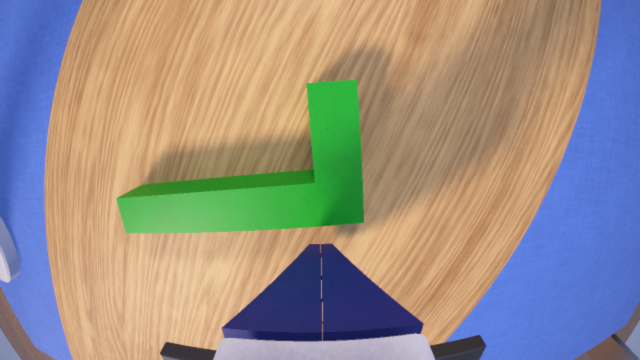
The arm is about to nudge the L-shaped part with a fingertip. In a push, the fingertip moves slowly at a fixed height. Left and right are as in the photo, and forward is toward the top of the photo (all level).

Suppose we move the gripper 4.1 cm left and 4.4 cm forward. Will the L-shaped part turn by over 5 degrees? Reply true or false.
false
